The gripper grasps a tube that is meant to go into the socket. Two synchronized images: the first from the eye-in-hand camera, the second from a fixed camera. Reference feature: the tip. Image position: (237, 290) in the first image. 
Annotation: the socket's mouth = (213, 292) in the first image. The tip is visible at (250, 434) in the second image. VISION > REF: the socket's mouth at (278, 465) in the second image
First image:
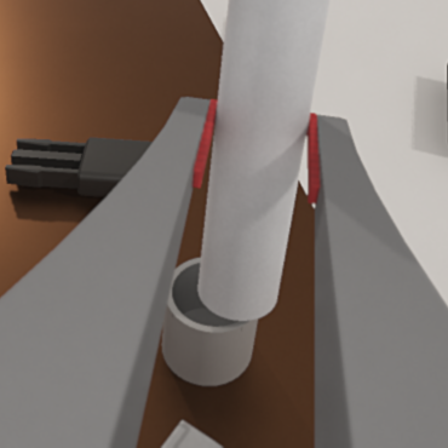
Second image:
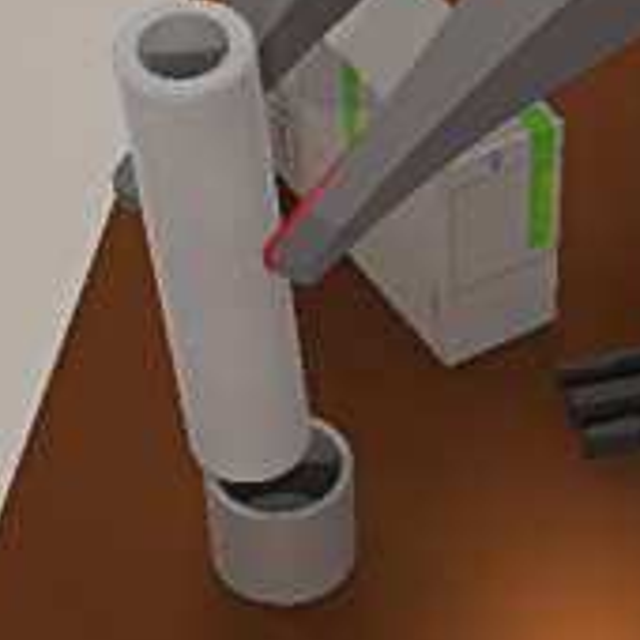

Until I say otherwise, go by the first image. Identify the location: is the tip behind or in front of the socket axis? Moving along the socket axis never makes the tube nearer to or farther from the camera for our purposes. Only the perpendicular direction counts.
In front
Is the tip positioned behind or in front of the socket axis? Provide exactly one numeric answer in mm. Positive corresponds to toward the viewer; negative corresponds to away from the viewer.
1.0
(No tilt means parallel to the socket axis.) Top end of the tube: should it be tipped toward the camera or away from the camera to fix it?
toward
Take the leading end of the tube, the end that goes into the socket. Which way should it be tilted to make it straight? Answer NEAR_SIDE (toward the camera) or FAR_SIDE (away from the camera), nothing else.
FAR_SIDE
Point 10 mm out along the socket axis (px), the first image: (216, 263)
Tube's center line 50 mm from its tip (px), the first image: (263, 109)
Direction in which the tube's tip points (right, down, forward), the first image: [-0.10, 0.88, 0.46]
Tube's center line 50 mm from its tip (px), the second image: (212, 214)
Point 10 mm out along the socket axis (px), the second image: (275, 421)
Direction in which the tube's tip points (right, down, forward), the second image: [0.01, 0.52, 0.85]
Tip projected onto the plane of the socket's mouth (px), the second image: (251, 447)
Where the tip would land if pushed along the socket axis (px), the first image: (236, 298)
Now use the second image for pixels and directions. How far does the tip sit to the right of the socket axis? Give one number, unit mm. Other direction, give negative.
-4.0
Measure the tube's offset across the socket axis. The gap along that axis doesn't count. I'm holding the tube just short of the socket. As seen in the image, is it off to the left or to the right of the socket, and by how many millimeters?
To the left, 4.0 mm
